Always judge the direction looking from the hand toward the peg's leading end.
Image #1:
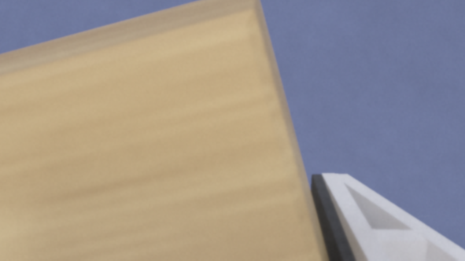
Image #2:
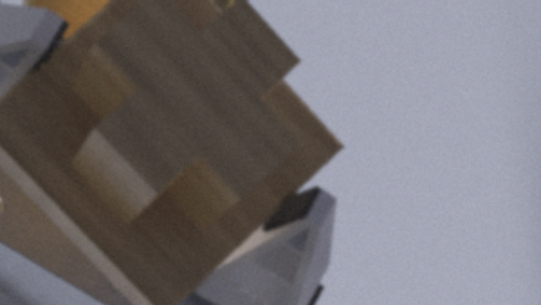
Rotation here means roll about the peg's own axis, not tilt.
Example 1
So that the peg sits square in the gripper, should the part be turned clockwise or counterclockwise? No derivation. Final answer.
clockwise

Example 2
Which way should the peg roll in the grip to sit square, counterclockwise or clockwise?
clockwise
